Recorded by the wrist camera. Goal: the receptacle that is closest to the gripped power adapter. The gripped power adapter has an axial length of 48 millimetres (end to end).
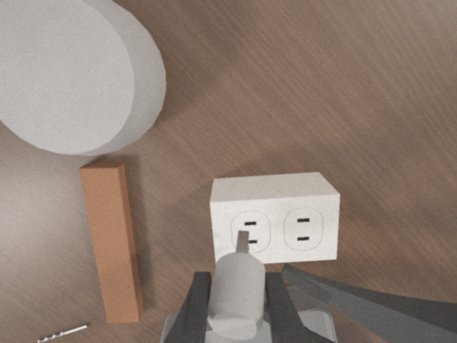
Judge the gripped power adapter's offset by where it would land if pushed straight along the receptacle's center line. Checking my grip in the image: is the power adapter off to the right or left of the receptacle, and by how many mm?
Left, 4.3 mm

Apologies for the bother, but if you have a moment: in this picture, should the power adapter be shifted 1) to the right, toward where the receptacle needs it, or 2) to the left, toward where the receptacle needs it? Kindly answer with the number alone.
1

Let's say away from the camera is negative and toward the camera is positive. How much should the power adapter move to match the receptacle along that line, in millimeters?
-4.9 mm

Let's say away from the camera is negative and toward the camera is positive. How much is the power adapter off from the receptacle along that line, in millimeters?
+4.9 mm

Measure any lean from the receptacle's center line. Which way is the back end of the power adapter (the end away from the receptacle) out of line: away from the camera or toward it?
Away from the camera

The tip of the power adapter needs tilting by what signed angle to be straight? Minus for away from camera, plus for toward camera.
-19°

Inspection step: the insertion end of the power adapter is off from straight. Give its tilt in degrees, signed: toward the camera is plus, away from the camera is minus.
19°

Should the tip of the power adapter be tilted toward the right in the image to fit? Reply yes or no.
no

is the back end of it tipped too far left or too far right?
left
